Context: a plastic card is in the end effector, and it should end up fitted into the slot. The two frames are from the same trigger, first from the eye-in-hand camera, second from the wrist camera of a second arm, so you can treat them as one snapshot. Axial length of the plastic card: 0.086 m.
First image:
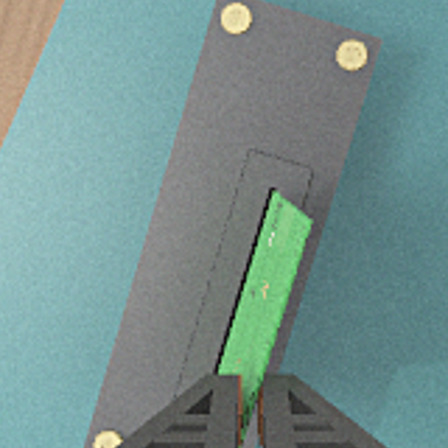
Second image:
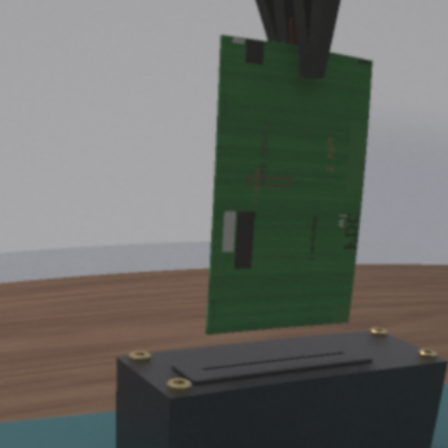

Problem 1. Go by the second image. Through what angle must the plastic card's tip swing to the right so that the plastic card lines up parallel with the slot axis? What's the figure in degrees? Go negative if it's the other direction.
0
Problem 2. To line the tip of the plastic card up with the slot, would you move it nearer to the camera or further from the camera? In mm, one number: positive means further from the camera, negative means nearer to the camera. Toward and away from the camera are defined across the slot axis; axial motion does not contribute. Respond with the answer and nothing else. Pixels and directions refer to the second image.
0
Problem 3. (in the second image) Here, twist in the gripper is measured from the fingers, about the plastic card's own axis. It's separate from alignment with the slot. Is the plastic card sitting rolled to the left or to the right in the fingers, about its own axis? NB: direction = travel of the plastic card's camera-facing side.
left
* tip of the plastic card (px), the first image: (238, 312)
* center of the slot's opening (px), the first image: (237, 305)
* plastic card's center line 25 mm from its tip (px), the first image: (241, 331)
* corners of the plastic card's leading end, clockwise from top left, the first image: (271, 197), (275, 198), (206, 424), (202, 423)
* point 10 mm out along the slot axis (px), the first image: (238, 311)
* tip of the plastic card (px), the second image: (281, 328)
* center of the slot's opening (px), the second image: (278, 360)
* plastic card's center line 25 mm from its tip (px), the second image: (288, 248)
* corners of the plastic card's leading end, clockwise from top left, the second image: (209, 334), (343, 322), (345, 323), (210, 335)
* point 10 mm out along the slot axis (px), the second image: (281, 329)
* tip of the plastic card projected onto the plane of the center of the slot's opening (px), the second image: (278, 360)
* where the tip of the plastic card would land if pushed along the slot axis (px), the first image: (237, 304)
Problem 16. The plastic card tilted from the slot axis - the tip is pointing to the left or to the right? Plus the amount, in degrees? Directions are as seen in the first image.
0 degrees
